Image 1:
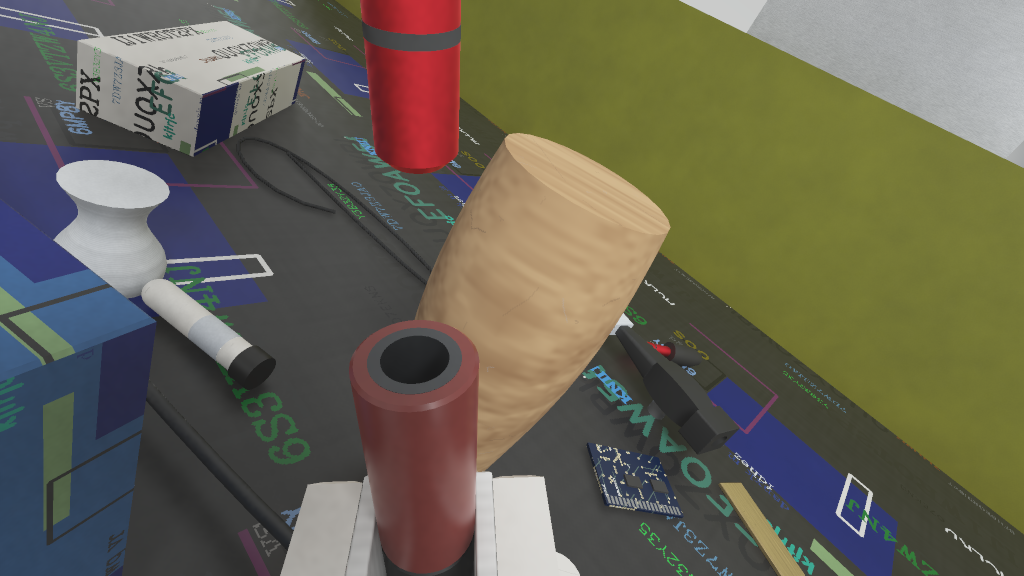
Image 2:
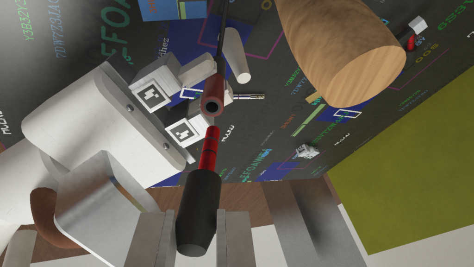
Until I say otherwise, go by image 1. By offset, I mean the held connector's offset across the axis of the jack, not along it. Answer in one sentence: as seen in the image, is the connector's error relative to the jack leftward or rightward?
Its error is rightward.
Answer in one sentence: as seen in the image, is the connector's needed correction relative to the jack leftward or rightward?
Its needed correction is leftward.
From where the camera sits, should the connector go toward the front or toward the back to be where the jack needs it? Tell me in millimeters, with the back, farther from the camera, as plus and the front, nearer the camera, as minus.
-1.5 mm
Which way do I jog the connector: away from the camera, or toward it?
toward
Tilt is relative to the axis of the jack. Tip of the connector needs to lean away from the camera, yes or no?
No
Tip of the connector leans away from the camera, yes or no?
Yes
